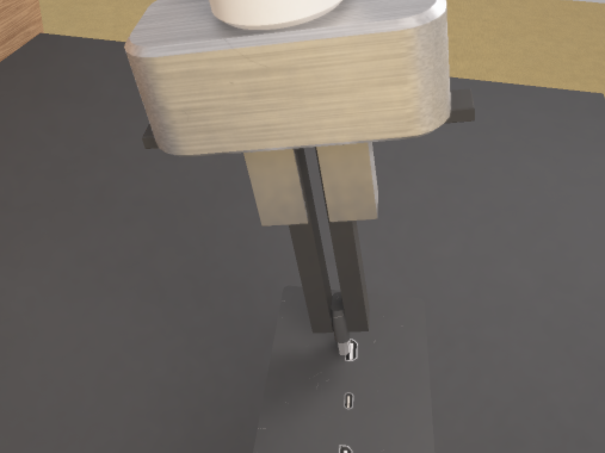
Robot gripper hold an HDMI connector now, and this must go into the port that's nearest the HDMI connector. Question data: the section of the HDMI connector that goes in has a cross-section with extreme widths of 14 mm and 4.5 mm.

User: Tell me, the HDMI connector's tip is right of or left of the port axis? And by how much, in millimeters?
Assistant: Left, 3.2 mm
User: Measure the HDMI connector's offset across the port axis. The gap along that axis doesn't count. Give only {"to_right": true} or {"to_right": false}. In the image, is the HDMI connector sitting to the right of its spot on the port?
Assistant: {"to_right": false}
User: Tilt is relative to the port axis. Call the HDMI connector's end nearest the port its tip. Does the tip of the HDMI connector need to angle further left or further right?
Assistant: Further left
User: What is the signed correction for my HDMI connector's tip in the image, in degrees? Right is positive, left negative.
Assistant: -11.3°
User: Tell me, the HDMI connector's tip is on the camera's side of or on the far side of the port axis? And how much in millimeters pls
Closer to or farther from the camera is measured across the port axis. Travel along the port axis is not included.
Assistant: Far side, 1.0 mm
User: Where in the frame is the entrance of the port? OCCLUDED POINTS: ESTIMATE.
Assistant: (351, 350)
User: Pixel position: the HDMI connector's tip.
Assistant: (345, 345)
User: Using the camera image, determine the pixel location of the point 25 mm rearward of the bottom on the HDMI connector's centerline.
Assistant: (339, 307)
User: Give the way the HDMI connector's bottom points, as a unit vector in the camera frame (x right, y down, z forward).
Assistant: [0.15, 0.83, 0.53]
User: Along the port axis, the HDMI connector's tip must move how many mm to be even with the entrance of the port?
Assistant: 1.5 mm
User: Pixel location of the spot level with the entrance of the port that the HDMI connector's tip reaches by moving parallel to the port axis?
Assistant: (345, 347)
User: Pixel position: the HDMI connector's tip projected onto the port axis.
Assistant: (351, 347)
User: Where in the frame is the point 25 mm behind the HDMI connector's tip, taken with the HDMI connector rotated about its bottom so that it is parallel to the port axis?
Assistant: (349, 308)
